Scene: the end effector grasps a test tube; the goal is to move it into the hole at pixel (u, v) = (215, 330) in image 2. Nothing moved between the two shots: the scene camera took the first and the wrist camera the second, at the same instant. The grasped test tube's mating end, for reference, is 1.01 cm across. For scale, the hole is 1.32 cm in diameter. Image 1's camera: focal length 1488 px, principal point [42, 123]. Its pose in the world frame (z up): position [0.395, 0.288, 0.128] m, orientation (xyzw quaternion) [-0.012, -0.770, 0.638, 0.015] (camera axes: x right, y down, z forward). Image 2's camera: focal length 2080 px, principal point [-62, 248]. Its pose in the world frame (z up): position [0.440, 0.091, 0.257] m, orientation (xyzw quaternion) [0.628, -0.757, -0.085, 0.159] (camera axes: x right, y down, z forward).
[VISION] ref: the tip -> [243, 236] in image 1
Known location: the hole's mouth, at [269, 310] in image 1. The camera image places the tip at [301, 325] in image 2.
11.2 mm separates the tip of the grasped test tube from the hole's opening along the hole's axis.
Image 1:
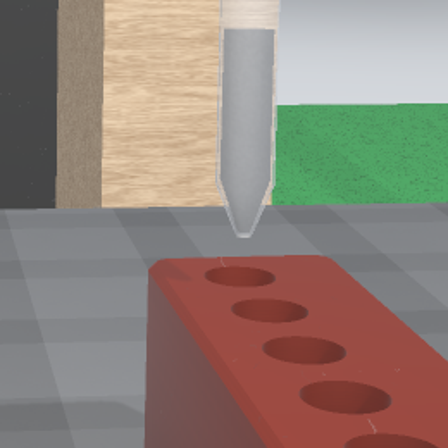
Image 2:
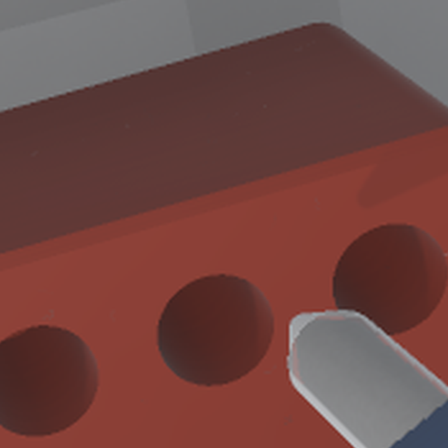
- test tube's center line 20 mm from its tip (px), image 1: [246, 121]
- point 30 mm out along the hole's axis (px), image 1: [276, 137]
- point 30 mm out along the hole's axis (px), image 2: [296, 444]
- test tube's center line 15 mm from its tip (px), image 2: [359, 379]
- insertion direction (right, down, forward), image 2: [-0.13, -0.33, 0.93]
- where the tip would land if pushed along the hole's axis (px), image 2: [270, 287]
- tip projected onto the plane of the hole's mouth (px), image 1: [241, 298]
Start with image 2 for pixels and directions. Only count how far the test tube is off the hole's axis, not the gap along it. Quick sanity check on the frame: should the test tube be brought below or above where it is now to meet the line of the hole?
Below
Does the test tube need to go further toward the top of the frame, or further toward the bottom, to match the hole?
Further toward the bottom
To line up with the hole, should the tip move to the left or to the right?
left
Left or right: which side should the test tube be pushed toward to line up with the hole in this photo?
left
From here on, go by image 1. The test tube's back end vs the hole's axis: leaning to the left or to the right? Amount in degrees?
0°
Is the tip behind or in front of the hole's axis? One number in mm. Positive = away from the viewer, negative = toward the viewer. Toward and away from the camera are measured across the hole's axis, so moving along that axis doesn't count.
6
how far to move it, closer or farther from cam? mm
closer, 6 mm
